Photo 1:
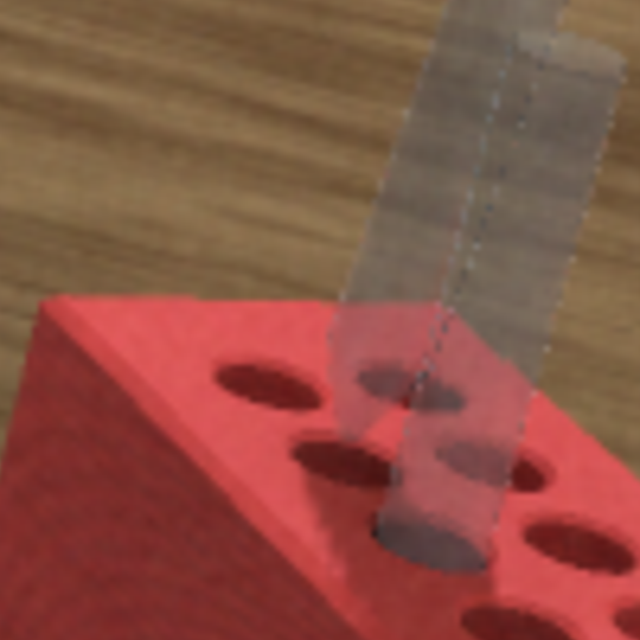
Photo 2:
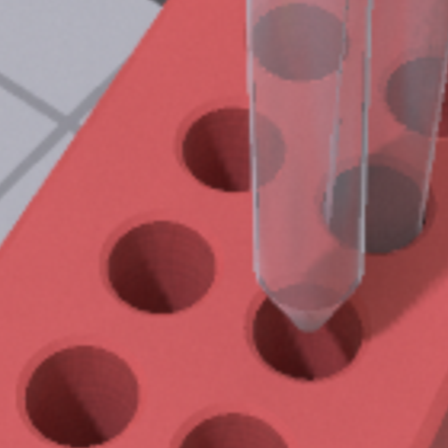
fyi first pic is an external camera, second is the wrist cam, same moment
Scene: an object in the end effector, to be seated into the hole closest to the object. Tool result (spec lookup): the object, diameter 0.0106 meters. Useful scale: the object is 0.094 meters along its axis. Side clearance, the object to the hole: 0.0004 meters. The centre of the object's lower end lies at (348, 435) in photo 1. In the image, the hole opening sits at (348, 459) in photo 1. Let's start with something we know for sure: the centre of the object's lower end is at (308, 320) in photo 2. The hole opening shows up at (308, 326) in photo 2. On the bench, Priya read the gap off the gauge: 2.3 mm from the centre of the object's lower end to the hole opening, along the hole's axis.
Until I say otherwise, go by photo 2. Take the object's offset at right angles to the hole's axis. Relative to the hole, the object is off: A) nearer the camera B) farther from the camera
A

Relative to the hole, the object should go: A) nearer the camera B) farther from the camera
B

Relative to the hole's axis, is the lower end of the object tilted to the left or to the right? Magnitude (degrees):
3 deg right

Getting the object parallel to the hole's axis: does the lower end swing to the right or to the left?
Left
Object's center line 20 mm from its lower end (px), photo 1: (413, 258)
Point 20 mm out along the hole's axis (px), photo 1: (397, 279)
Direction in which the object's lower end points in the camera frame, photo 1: [-0.23, 0.91, 0.36]
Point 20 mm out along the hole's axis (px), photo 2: (318, 216)
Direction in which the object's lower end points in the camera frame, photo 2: [0.00, 0.69, 0.73]
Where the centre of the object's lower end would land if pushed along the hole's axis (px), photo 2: (307, 332)
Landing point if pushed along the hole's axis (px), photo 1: (342, 455)
